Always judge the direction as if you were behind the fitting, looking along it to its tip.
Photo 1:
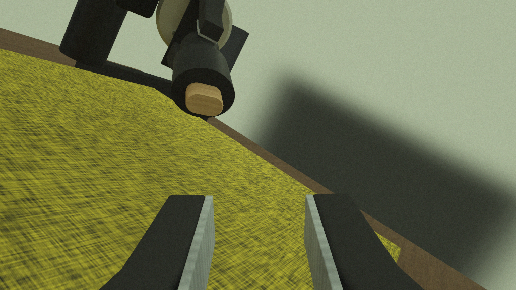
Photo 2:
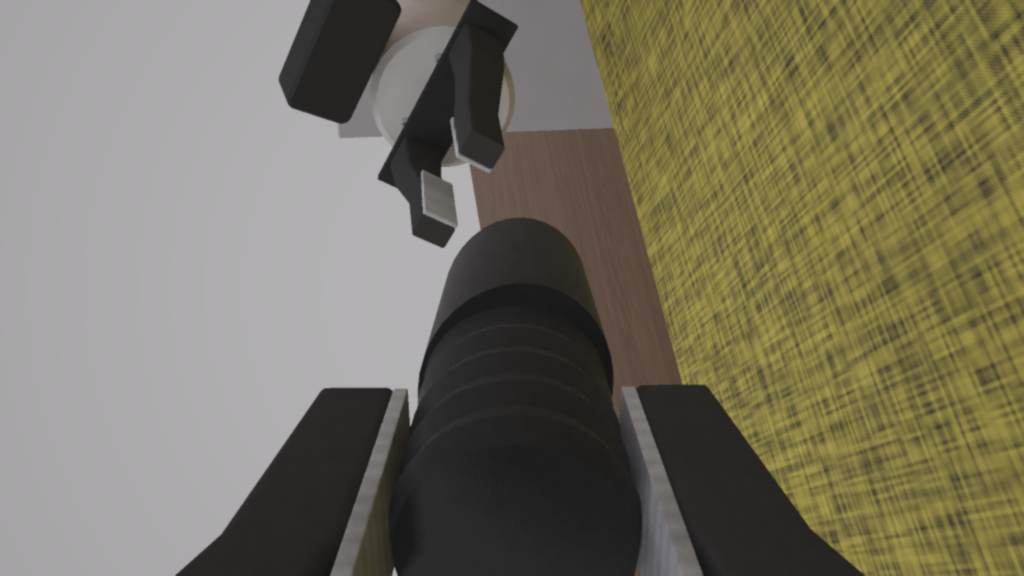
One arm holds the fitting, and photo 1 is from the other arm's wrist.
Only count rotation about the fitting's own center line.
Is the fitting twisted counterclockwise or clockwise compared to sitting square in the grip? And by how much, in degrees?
clockwise, 13°
